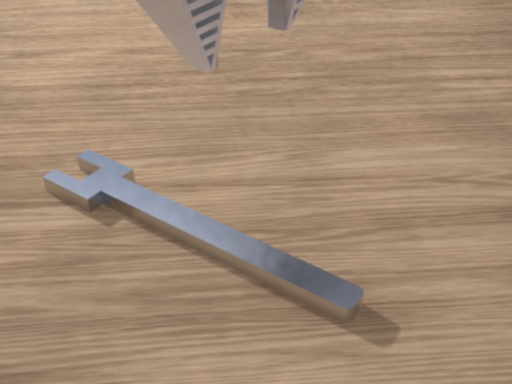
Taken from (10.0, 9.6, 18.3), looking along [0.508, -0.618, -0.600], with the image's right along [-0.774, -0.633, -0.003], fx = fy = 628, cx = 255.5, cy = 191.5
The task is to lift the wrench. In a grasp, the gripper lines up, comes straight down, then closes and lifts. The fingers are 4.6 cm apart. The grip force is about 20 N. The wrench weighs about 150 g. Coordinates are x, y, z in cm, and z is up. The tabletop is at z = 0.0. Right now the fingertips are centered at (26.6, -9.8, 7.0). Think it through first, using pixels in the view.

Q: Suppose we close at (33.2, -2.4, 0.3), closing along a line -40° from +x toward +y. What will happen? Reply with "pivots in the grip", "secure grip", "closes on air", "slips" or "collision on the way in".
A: Open fingertips: (44, 165) and (36, 222)
Their height above the table: 0.3 cm
Way in: clear.
The fingers overlap it by 0.5 cm from their tips.
They meet a corner or a slope.
That's too steep for friction to hold.
Answer: slips
